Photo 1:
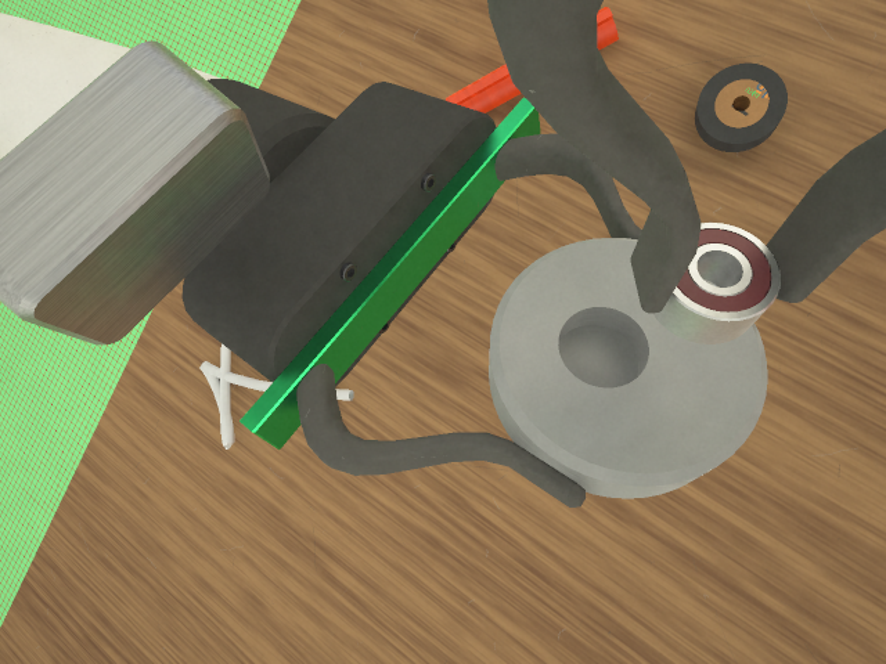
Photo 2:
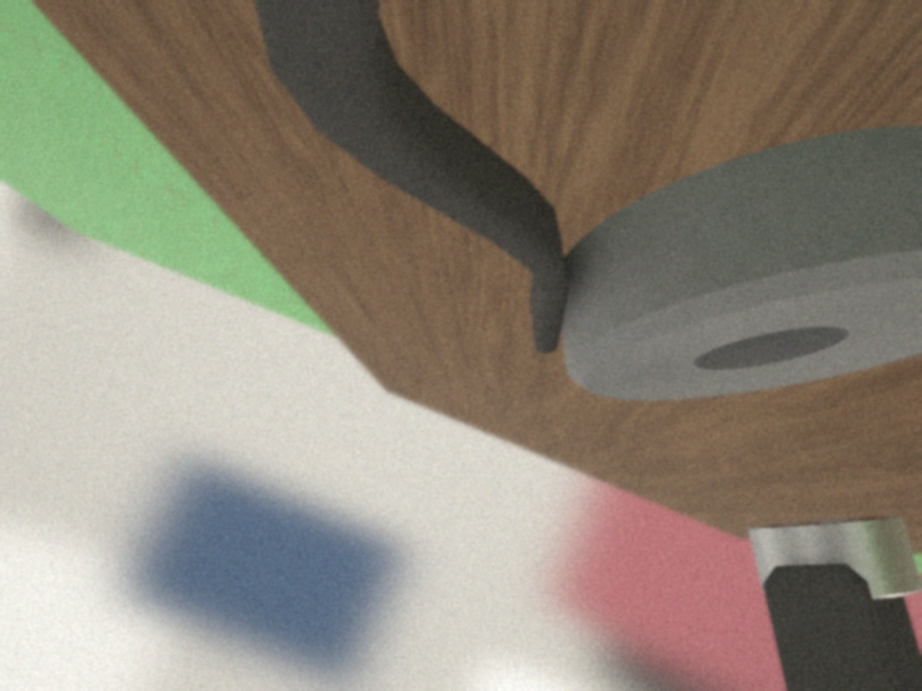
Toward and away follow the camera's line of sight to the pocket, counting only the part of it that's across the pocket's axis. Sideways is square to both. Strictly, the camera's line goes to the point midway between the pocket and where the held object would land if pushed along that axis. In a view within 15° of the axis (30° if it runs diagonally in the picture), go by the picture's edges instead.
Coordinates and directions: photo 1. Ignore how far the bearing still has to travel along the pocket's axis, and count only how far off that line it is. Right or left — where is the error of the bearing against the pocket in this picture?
Right
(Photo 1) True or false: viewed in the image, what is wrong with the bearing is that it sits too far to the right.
True
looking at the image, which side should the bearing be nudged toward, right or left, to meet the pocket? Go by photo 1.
left
